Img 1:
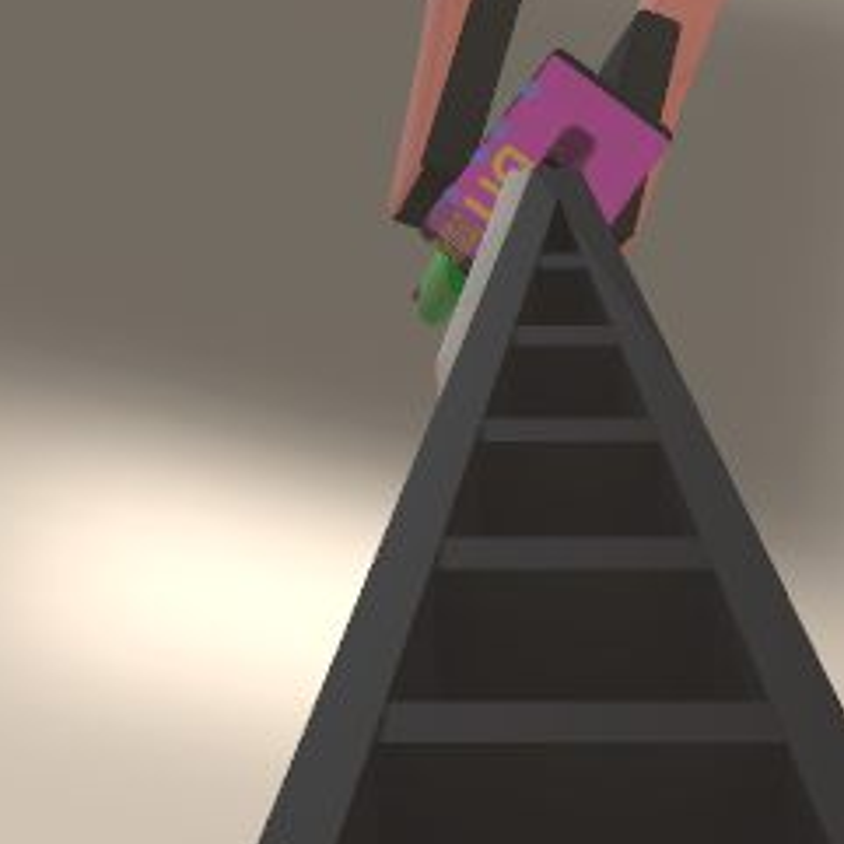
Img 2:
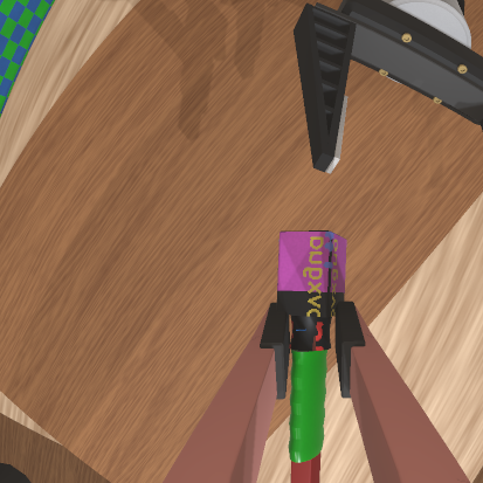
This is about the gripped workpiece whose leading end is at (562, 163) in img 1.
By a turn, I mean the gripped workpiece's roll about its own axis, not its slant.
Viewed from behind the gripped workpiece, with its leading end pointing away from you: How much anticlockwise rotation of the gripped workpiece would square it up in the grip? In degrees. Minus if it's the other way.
-18
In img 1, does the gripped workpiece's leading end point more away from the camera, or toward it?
toward
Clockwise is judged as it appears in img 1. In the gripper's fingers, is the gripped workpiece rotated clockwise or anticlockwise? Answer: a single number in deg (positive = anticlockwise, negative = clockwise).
-18
